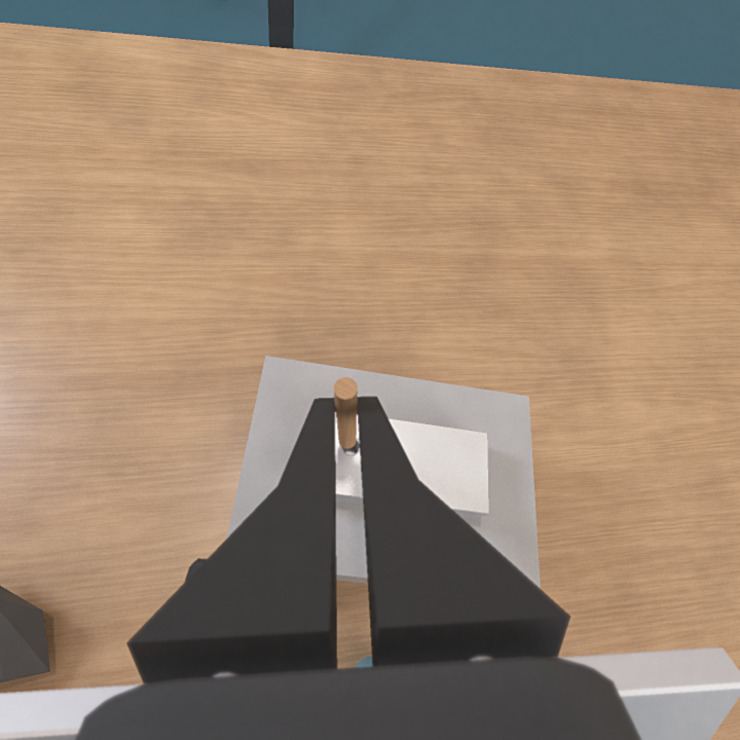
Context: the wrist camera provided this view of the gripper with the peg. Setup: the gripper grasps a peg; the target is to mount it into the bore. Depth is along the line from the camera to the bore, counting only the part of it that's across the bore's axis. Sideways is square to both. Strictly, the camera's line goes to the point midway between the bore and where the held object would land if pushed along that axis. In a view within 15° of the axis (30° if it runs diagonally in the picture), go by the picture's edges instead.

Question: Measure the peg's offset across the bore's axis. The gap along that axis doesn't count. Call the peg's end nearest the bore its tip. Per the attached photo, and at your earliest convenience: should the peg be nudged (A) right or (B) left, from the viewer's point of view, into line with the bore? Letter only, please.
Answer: A
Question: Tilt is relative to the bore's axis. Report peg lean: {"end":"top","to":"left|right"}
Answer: {"end":"top","to":"left"}
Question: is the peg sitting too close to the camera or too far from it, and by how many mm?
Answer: too close to the camera, 1 mm
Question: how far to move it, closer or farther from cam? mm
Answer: farther, 1 mm
